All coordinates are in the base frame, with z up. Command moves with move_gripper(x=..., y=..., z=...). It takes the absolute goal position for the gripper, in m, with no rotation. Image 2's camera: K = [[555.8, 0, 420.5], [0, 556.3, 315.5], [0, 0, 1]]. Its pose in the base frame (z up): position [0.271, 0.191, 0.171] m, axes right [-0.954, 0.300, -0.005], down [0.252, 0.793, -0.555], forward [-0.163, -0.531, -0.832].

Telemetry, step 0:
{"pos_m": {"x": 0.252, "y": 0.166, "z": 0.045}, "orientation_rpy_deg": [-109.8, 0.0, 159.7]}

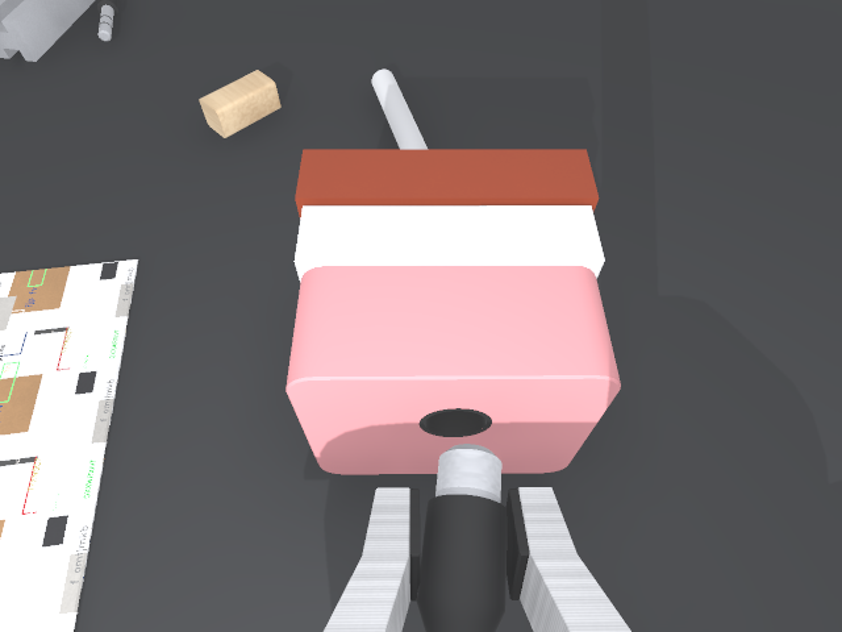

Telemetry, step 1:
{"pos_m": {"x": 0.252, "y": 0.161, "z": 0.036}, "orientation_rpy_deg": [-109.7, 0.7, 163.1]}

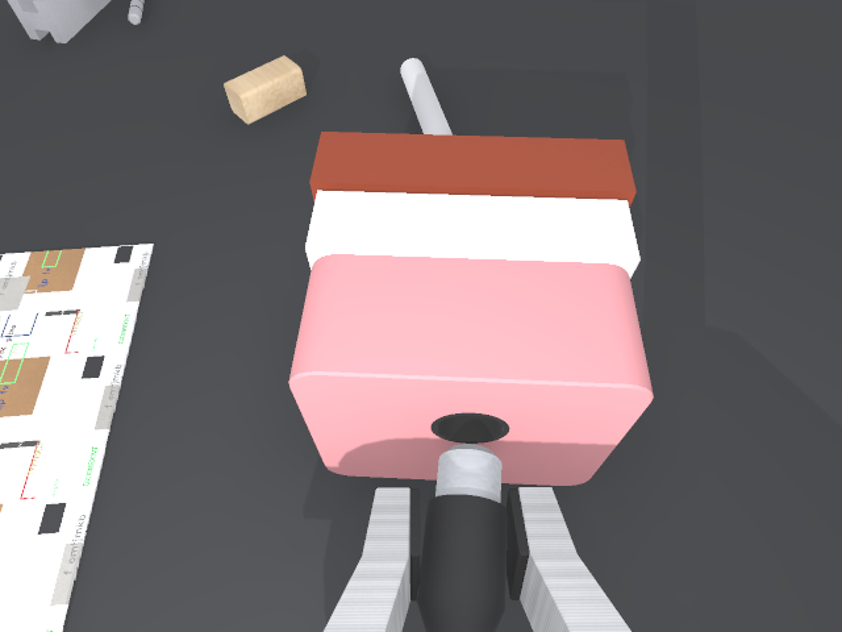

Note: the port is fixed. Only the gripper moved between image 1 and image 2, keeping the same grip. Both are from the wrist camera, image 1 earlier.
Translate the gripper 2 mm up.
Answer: move_gripper(x=0.252, y=0.161, z=0.038)

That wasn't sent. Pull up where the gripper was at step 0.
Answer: {"x": 0.252, "y": 0.166, "z": 0.045}
